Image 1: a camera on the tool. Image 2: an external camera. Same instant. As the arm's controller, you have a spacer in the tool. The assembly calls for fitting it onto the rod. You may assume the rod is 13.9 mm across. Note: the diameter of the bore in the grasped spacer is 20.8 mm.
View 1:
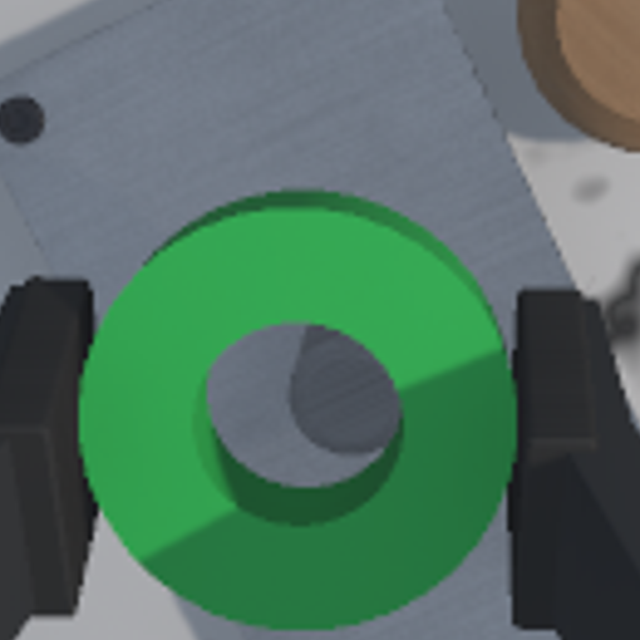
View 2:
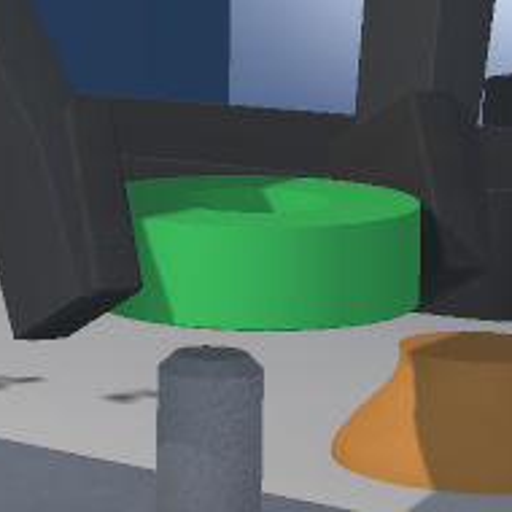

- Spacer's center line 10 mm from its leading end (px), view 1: (299, 417)
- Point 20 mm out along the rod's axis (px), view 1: (341, 451)
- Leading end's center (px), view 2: (251, 298)
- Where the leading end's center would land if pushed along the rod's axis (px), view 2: (250, 354)
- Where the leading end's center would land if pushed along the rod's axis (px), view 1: (309, 376)
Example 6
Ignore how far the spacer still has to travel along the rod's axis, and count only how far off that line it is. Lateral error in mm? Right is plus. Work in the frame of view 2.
5.1 mm
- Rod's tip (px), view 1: (349, 400)
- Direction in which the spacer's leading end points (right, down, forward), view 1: [0.00, -0.22, 0.98]
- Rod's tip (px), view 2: (210, 353)
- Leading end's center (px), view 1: (305, 392)
